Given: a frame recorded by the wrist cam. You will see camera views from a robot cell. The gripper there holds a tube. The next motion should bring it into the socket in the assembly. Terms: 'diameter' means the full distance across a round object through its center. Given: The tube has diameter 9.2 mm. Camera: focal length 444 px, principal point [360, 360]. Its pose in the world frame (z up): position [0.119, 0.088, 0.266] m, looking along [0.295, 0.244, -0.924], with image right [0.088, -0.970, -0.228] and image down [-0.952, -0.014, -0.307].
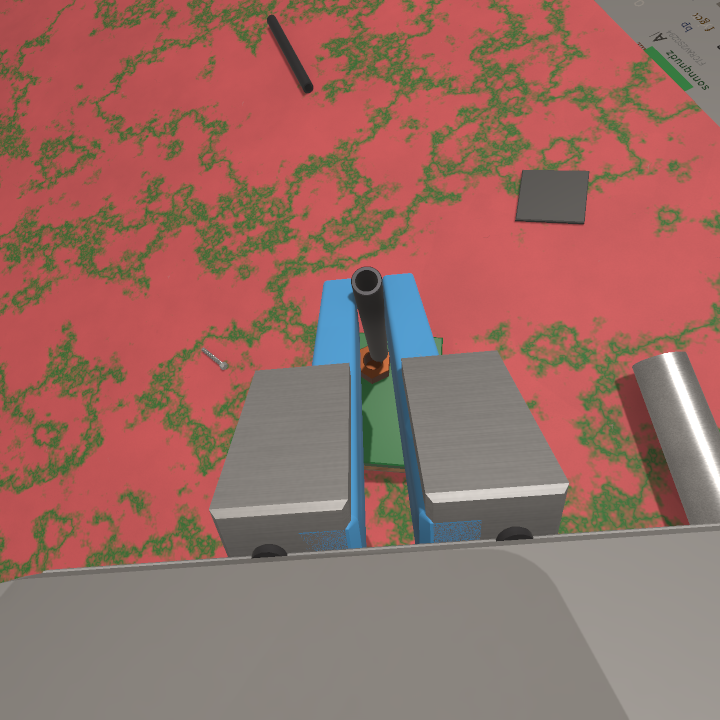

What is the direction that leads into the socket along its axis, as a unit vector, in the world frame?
[0.00, 0.17, -0.99]
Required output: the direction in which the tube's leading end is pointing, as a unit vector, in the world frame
[0.11, 0.16, -0.98]
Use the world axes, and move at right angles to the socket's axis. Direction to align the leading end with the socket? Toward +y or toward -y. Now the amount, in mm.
3.3 mm +y
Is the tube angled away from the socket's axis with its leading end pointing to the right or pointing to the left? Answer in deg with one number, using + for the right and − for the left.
2
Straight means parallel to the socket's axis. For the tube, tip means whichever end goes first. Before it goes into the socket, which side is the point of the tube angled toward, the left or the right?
It's angled toward the right.
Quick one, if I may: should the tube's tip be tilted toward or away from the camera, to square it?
Toward
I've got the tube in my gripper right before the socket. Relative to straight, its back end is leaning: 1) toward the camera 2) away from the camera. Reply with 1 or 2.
1
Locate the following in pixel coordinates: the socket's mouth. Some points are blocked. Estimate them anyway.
[373, 360]
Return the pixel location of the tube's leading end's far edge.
[378, 344]
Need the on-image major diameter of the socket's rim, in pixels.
18
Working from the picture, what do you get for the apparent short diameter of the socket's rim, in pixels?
17
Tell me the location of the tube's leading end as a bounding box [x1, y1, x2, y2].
[370, 344, 387, 361]
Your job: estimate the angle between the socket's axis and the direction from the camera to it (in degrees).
18
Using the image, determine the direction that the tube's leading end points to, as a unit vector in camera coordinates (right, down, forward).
[0.08, 0.19, 0.98]
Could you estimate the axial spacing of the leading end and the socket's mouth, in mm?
11.9
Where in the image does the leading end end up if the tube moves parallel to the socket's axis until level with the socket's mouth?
[379, 359]
